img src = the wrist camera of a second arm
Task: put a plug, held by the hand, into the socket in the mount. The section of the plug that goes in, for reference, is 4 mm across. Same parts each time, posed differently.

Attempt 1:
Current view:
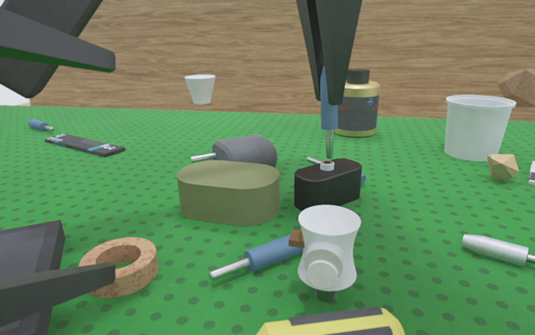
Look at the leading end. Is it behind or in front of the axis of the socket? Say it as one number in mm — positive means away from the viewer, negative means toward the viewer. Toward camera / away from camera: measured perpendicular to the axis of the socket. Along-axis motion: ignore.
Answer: 1
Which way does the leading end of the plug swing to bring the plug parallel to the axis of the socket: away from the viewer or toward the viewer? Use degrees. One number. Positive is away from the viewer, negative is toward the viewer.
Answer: -1
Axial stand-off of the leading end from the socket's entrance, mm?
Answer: 2 mm

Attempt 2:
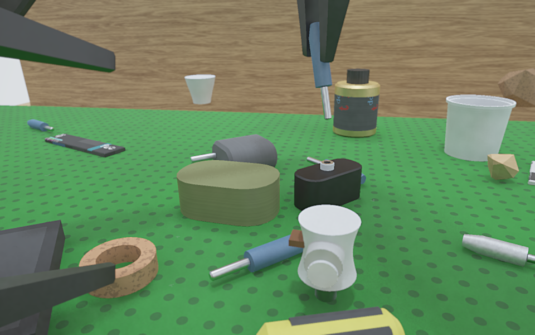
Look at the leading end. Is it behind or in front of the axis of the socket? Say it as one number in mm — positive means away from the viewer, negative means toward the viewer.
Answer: -3
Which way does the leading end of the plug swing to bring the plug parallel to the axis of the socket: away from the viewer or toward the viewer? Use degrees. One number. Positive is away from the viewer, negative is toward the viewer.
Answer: 16
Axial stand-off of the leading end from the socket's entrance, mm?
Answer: 26 mm

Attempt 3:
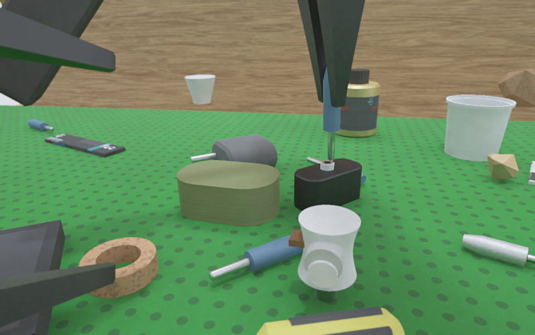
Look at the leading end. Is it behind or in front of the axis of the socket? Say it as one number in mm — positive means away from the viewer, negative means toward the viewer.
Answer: -1
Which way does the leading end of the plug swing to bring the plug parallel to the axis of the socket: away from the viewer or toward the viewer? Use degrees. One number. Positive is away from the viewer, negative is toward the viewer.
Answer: -2
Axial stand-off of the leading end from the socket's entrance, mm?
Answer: 2 mm
